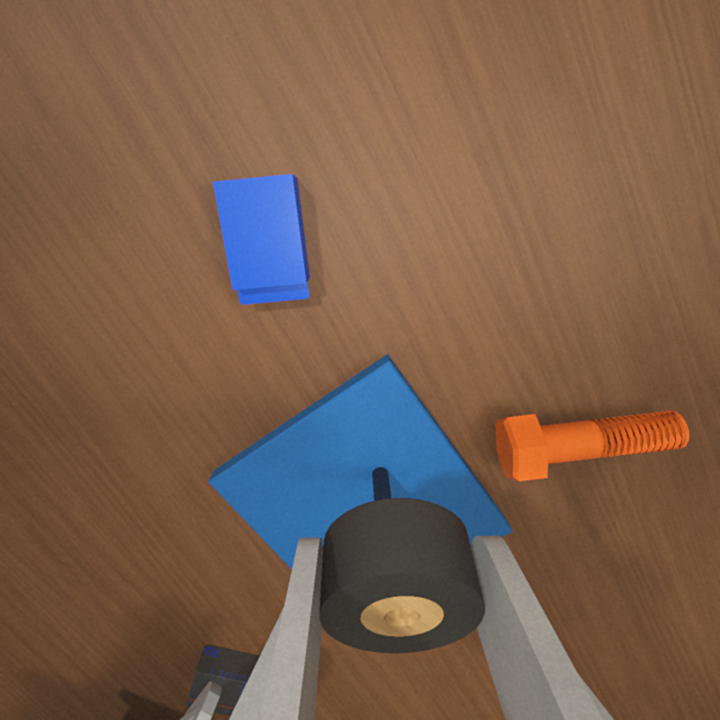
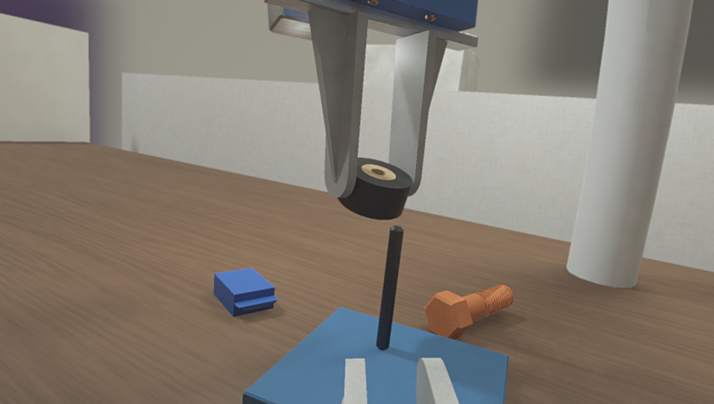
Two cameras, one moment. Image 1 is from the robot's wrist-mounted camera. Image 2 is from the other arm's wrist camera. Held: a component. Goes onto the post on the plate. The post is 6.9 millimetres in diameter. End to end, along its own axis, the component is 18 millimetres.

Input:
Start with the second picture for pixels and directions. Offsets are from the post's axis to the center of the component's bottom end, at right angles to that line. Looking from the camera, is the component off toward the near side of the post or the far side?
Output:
Far side
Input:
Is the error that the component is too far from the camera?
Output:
Yes
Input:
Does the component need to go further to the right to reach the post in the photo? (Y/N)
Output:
Y
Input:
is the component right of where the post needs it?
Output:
no
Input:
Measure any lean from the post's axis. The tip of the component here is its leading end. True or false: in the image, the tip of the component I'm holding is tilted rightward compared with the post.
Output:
False
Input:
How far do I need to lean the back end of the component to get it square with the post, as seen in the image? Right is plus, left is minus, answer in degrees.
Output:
-10°
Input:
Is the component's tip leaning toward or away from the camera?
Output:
It's leaning away from the camera.
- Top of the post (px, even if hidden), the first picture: (393, 598)
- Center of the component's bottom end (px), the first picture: (395, 541)
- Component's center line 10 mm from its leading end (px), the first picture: (398, 579)
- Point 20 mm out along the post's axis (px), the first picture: (400, 666)
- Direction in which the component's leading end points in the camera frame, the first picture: [-0.02, -0.58, 0.82]
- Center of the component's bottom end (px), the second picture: (369, 203)
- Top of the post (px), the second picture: (397, 226)
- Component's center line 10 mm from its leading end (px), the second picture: (374, 186)
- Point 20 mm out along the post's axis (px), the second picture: (402, 186)
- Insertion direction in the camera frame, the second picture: [-0.10, 0.98, 0.18]
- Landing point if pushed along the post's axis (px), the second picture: (368, 214)
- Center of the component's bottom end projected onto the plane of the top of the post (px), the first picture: (393, 525)
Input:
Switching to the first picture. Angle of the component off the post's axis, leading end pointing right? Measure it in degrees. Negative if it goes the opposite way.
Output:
+2
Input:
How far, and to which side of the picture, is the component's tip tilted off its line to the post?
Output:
2° to the right
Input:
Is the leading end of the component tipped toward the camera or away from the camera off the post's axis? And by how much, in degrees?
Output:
Toward, 17 degrees
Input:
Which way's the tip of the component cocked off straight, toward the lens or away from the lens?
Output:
Toward
